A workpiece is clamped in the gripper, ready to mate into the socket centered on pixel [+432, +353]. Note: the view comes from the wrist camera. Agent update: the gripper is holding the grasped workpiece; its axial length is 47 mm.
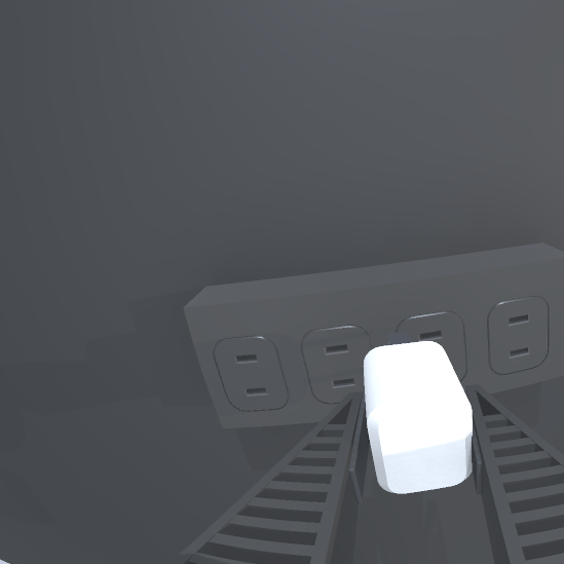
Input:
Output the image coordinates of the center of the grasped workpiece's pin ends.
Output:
x=399, y=352

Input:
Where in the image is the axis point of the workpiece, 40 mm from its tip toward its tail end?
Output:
x=419, y=433

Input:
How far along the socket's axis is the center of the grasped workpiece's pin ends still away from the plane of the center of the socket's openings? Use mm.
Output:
6.3 mm

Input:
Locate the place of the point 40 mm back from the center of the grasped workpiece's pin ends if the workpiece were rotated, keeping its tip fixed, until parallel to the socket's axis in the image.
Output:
x=421, y=432

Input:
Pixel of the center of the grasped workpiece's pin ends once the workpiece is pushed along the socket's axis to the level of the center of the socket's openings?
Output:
x=397, y=344

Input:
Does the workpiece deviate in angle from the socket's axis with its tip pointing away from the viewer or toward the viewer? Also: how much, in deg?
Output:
Toward, 0.1°

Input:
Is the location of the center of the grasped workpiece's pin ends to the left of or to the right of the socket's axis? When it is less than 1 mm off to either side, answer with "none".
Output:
Left

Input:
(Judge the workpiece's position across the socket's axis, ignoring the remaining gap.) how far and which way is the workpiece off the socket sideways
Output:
9.8 mm left

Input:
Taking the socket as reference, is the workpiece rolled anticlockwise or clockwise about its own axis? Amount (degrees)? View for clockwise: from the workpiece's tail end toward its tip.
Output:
Clockwise, 1.8°

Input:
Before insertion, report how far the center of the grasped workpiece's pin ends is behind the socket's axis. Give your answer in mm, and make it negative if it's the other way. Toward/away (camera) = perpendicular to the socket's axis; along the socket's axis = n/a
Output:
-7.3

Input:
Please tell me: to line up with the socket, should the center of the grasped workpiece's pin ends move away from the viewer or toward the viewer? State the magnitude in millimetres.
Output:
Away, 7.3 mm

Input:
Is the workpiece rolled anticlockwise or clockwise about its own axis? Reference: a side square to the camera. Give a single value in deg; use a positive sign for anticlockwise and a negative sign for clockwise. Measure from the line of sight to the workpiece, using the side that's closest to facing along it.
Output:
-6.3

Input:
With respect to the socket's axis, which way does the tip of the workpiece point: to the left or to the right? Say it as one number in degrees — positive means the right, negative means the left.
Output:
0.7

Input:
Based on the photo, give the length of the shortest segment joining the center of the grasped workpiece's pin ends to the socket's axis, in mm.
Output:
12.3 mm
